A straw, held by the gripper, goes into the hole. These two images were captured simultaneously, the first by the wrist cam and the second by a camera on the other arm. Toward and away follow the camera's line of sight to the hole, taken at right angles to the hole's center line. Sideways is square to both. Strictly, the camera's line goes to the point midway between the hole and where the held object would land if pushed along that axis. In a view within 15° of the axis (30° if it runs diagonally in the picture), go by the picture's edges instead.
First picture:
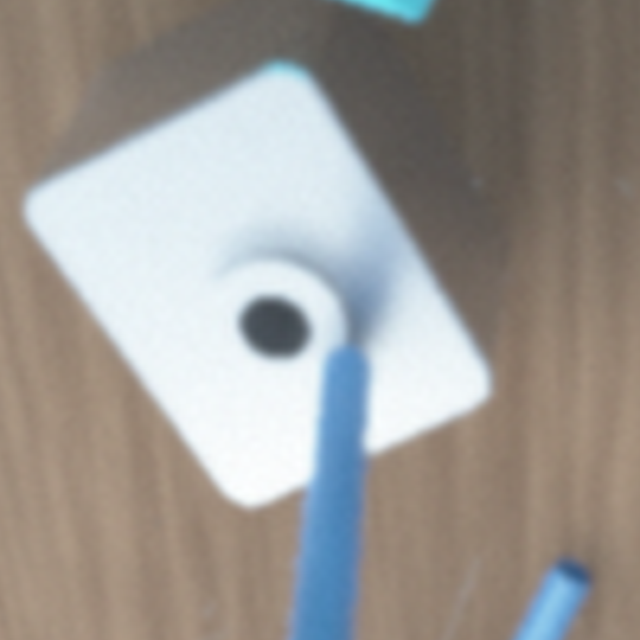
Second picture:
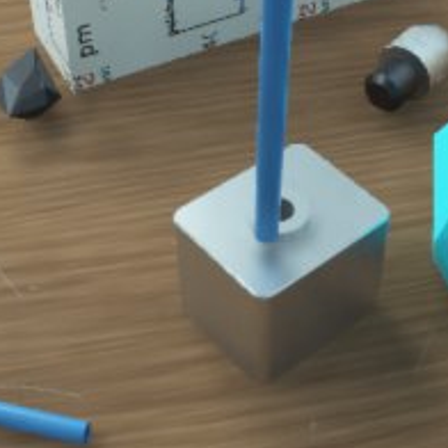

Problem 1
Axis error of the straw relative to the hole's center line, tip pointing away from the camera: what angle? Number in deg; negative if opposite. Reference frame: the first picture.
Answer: 2
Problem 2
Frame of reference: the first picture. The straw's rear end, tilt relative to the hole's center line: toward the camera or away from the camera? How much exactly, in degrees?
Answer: Toward, 2°
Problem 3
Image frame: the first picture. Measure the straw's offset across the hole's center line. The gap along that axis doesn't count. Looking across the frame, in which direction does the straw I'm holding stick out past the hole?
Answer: To the right.
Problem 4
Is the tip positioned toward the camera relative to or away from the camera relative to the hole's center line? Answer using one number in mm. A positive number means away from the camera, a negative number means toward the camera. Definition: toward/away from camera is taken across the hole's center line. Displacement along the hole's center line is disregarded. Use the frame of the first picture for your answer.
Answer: 1.8
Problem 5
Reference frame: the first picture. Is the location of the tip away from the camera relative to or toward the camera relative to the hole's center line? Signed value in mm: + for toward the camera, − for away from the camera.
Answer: -1.8
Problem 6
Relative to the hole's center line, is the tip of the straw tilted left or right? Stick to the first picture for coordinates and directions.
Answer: Left
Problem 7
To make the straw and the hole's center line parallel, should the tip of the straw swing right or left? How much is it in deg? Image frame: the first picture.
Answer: Right, 4°
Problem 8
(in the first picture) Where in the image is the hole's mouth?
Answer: (275, 328)
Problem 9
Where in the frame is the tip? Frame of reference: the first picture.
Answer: (347, 369)
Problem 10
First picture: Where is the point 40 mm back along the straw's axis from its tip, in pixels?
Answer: (327, 580)
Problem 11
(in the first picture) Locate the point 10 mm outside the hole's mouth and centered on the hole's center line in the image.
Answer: (260, 374)
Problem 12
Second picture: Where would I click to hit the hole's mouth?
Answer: (277, 209)
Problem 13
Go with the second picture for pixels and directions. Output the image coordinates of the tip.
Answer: (266, 233)
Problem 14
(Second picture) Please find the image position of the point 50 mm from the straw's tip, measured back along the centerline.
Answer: (274, 62)
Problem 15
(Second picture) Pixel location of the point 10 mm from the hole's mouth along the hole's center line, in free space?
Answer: (278, 177)
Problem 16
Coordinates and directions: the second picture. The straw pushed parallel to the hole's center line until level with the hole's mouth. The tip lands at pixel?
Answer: (266, 234)
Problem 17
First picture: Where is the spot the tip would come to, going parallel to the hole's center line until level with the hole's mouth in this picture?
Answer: (347, 367)
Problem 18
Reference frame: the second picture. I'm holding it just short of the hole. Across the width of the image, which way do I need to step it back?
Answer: To the right.
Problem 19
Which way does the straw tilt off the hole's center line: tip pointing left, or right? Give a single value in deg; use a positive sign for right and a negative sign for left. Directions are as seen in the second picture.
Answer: -1
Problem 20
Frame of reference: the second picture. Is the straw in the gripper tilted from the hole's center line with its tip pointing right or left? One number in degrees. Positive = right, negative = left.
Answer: -1
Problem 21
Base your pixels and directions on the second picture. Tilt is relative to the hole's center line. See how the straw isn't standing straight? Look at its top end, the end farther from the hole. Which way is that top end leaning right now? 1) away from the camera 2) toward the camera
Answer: 2
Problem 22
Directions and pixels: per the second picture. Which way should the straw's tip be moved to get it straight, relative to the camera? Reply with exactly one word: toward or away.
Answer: toward
